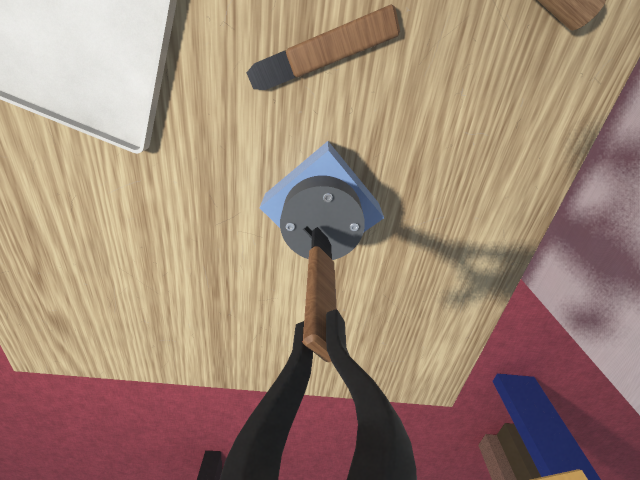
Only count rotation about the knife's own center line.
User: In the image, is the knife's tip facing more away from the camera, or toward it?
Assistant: away

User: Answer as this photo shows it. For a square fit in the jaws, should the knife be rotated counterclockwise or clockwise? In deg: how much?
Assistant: clockwise, 13°

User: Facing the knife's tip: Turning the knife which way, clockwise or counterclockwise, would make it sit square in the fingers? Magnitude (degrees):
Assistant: counterclockwise, 13°
